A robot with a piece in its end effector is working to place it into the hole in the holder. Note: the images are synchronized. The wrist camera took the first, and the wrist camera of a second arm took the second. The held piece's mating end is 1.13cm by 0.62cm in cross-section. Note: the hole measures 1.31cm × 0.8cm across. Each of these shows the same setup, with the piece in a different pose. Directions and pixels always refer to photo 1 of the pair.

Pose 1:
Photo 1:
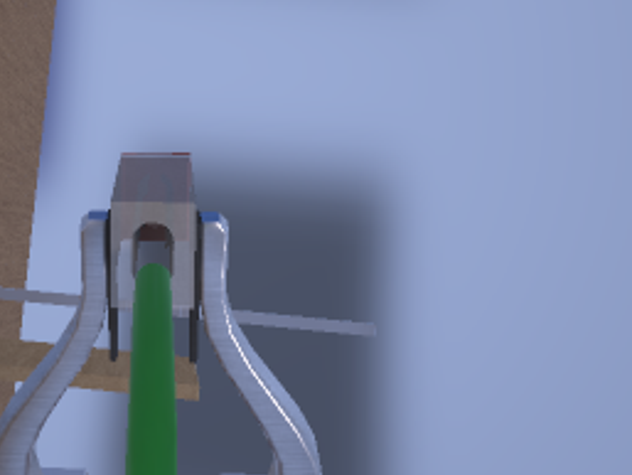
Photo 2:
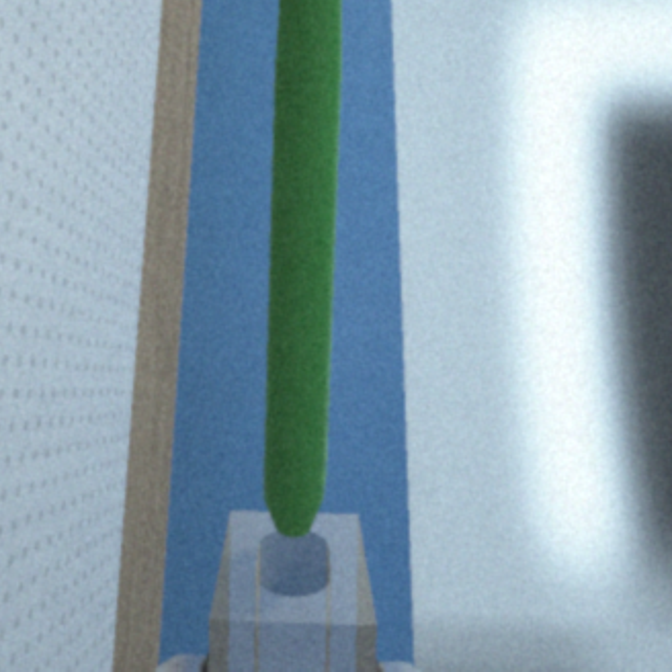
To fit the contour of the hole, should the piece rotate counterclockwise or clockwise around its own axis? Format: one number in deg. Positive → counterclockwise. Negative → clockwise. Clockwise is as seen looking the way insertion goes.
5

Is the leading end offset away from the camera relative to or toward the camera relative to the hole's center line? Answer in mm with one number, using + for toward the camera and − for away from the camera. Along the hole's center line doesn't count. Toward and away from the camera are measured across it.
-3

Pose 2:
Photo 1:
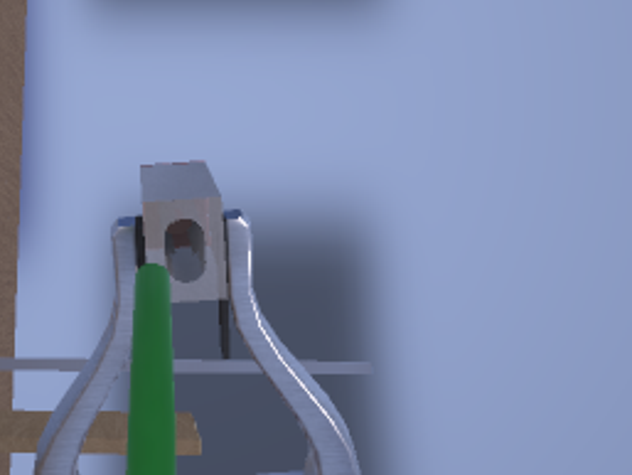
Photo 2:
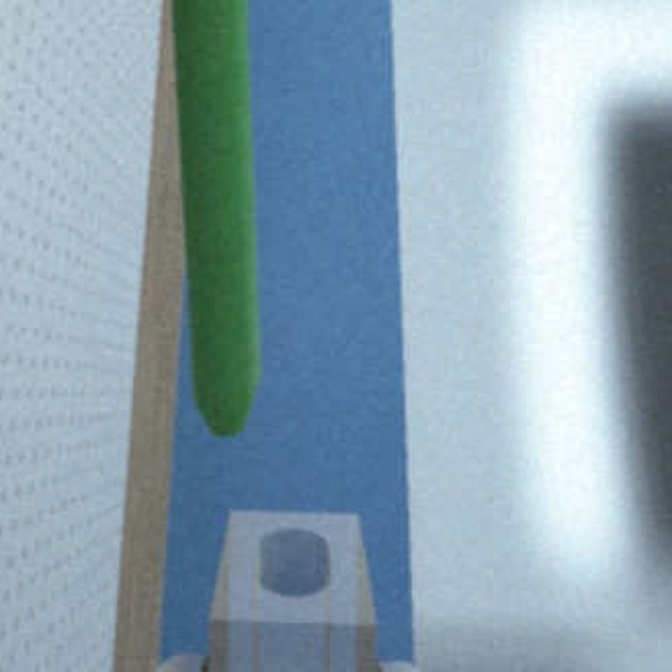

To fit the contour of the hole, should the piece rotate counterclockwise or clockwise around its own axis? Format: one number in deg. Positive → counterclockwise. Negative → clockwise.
6

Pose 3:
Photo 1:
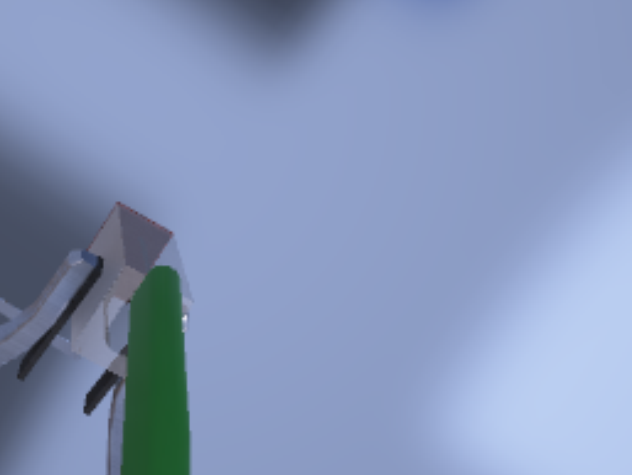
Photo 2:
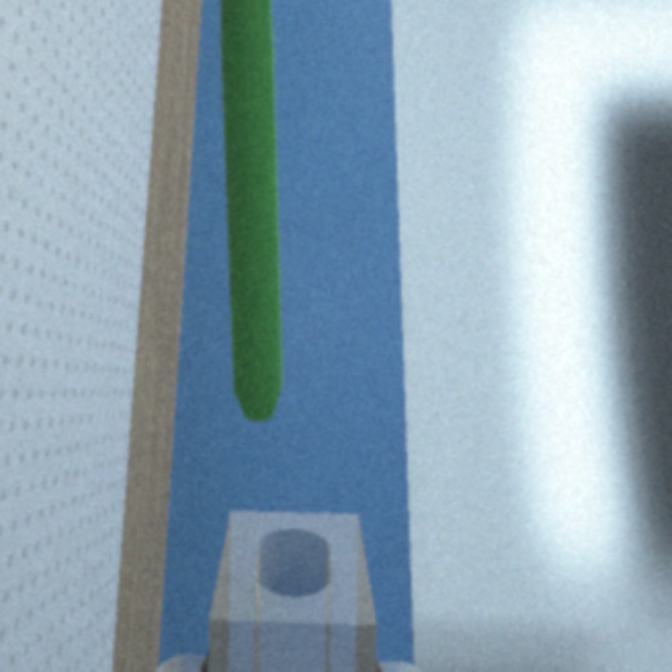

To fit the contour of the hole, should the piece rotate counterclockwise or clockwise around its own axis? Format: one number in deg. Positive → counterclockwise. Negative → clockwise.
0

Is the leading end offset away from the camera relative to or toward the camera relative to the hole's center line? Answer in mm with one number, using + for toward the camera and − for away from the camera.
14

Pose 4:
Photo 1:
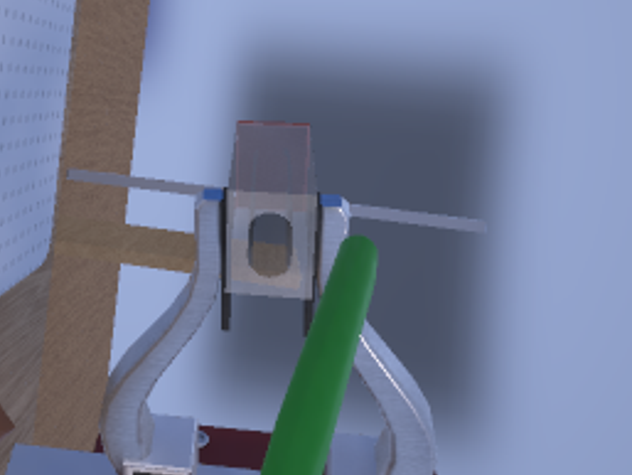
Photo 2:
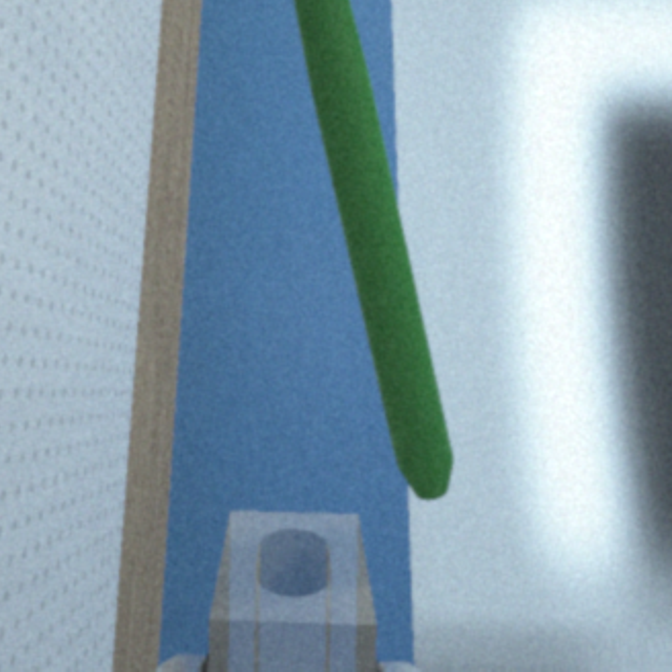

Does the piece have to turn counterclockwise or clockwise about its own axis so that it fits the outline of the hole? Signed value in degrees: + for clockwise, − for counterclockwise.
-1

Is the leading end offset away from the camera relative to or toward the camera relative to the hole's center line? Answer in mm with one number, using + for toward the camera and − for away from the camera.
2

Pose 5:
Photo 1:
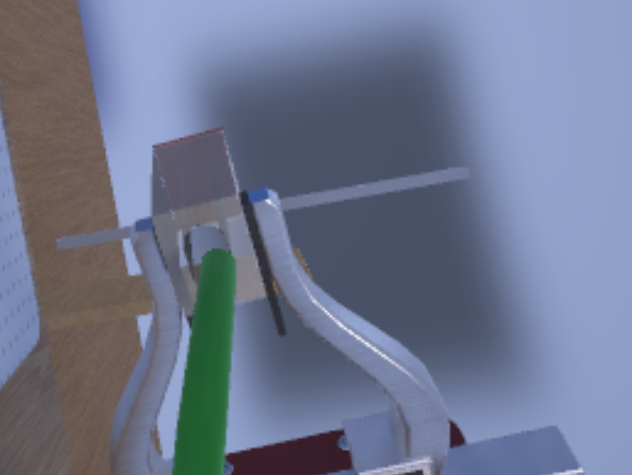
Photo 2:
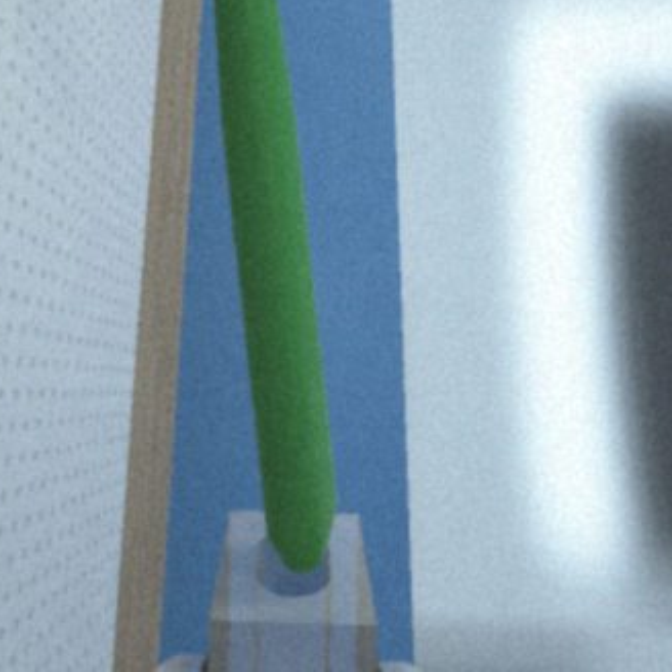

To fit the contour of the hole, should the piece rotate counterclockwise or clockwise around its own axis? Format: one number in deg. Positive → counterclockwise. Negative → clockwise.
16

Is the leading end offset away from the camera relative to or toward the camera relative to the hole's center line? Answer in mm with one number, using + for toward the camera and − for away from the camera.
-1
